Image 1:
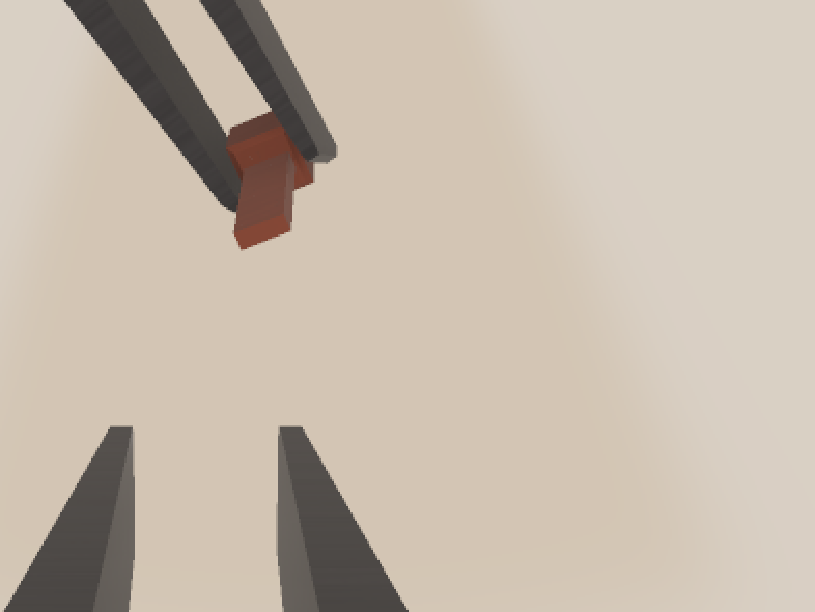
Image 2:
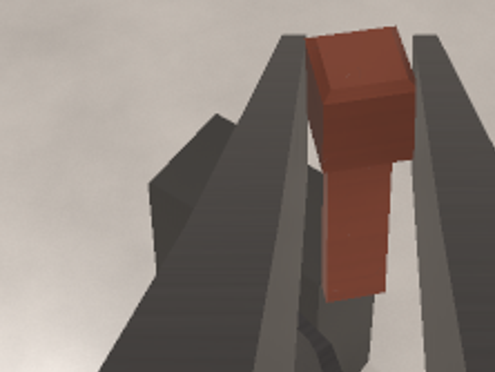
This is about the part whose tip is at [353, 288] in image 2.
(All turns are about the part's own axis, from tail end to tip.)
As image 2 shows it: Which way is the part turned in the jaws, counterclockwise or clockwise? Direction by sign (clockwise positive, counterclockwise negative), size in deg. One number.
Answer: -13
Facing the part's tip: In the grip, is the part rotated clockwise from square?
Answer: Yes
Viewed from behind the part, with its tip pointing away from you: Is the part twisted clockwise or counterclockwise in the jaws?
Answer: Counterclockwise
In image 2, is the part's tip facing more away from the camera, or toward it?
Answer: Away
